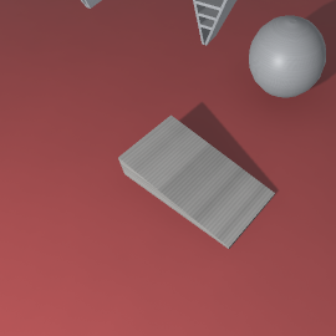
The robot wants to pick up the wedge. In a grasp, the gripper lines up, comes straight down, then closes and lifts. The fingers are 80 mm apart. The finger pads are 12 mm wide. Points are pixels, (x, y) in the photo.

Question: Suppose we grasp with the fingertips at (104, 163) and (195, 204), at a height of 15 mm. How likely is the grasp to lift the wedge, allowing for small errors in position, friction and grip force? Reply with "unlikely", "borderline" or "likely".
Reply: unlikely
